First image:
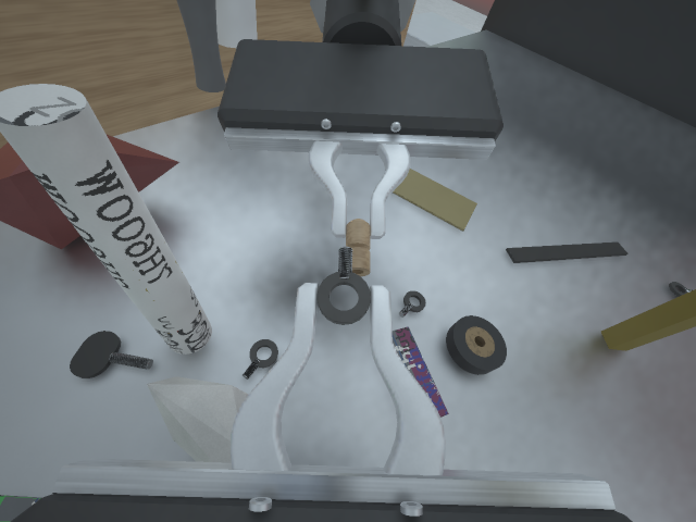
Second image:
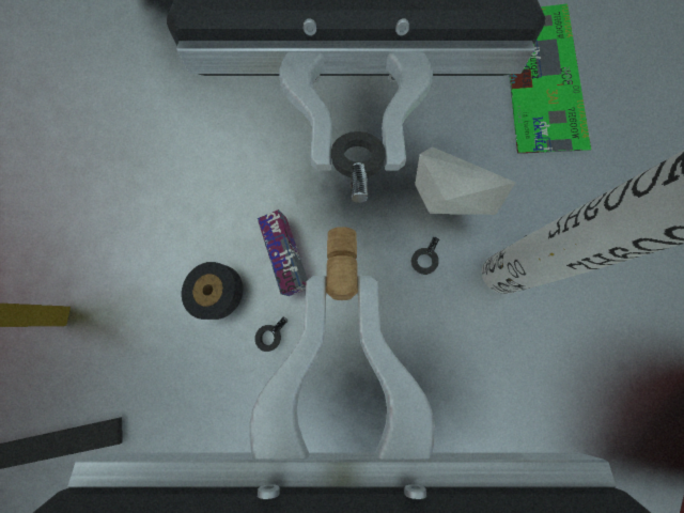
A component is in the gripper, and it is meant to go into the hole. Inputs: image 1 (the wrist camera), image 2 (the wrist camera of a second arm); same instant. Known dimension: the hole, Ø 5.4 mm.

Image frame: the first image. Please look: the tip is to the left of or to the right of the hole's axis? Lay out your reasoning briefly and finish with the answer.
Tip at [345, 249], hole at [357, 272]
Gap along the axis ≈ 0.2 mm
Pushed straight in, it lands at [345, 248]
Its miss has a component of 12.2 px left
Scale that way ≈ 2.61 px/mm
Offset = 12.2 / 2.61 = 4.7 mm
Answer: left

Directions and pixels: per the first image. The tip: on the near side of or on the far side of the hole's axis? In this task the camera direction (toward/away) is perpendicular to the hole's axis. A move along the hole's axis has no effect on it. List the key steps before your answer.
The first image: tip at [345, 249], hole at [357, 272]
The second image: tip at [359, 198], hole at [341, 234]
Let g be the gap along the axis, d the offset away from the first image's camera, and s the offset to the right in the first image
s ≈ -4.7 mm
In the first image it looks -7.9 mm out along the axis: 0.93 g + 0.37 d + 0.01 s = -7.9
In the second image it looks 10.7 mm out along the axis: 0.87 g - 0.49 d + 0.01 s = 10.7
Solving: g = 0.2 mm, d = -21.6 mm
Answer: near side

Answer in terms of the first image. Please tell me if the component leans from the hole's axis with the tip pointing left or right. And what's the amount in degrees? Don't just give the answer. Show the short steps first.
Tip at [345, 249]
20 mm back along its center line: [343, 305]
If it were straight, that would be at [343, 305]
The difference has a component of 0.0 px right
At about 3.1 px/mm, that's 0.0 / 3.1 = 0.0 mm
Its tail end leans asin(0.0 / 20) = 0° that way
Answer: 0°
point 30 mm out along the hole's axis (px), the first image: [355, 346]
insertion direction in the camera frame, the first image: [0.03, -0.91, 0.40]
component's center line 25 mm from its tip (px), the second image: [357, 136]
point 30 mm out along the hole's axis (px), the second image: [341, 170]
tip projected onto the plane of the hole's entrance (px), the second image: [359, 198]
